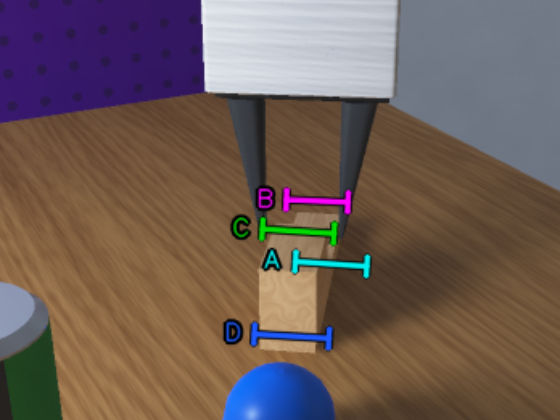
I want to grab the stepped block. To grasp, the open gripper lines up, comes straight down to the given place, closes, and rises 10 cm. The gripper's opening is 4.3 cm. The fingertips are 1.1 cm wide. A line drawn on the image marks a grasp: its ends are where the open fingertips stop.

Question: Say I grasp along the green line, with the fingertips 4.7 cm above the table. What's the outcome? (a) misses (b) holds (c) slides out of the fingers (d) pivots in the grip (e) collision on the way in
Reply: b
